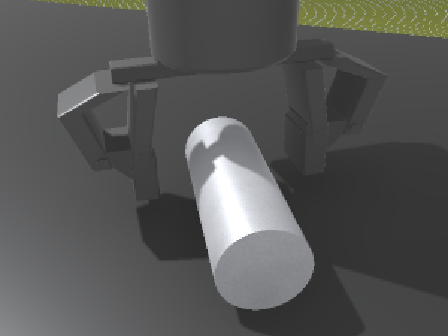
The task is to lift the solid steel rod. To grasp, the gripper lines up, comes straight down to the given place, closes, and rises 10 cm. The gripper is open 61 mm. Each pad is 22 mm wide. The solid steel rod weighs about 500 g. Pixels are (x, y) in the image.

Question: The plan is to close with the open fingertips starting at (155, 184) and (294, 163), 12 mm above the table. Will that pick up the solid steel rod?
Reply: Yes
